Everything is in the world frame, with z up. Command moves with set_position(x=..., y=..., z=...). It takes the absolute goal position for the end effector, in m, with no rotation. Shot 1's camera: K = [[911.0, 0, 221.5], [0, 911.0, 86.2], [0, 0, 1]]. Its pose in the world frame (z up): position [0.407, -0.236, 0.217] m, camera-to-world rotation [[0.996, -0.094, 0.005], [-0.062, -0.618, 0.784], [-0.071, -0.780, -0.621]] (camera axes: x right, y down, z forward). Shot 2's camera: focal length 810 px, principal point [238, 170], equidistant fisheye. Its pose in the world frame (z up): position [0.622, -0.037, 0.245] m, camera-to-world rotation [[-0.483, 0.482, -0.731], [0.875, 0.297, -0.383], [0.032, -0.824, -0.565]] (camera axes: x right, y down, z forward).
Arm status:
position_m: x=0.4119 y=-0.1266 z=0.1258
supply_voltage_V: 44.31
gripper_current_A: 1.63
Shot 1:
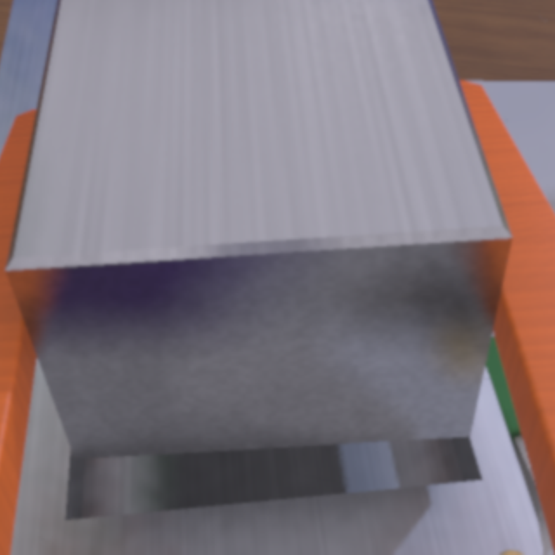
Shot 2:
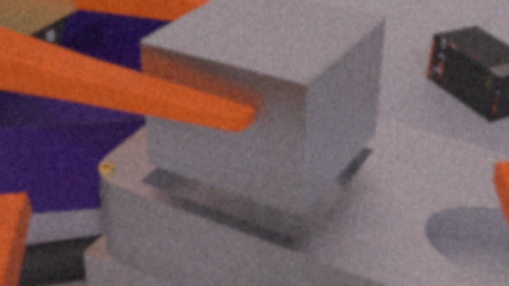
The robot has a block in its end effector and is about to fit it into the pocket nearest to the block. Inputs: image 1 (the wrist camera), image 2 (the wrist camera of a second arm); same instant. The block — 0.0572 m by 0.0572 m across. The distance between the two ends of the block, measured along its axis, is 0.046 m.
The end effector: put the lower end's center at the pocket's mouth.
set_position(x=0.4104, y=-0.1287, z=0.1184)
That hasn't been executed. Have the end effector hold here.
set_position(x=0.4119, y=-0.1266, z=0.1258)
